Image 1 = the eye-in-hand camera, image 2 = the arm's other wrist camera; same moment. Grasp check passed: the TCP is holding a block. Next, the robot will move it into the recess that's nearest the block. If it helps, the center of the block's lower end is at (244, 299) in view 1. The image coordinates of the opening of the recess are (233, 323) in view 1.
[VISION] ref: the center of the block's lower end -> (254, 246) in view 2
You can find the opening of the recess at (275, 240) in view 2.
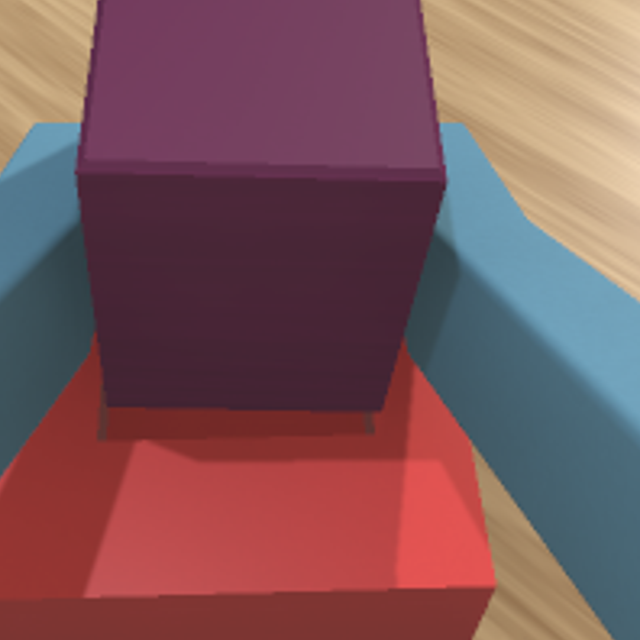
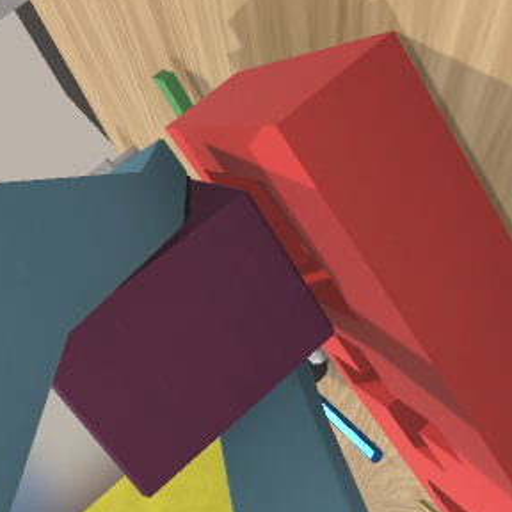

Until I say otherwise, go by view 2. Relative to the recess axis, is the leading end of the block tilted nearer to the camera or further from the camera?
Further
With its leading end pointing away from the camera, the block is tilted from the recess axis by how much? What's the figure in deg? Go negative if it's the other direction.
3
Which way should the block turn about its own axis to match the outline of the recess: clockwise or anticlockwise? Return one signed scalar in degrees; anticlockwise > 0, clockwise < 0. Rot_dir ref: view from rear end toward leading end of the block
2
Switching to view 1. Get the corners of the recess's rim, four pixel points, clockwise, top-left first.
(112, 227), (350, 222), (375, 434), (96, 441)
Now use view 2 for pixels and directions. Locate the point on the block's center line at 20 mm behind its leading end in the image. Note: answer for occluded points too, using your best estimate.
(176, 309)
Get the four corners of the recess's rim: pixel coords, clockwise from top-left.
(202, 169), (263, 181), (363, 325), (283, 281)
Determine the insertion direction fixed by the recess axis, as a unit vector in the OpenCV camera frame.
[0.77, -0.62, 0.18]
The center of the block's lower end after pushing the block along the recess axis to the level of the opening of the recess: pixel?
(269, 233)
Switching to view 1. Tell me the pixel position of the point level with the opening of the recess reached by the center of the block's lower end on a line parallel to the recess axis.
(244, 317)
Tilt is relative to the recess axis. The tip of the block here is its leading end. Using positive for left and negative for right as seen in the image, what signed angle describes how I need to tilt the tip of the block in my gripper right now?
-2°
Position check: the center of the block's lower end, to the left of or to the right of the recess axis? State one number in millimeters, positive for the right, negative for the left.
1.5
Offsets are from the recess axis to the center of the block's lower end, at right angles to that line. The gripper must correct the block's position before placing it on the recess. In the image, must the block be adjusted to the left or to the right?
To the left
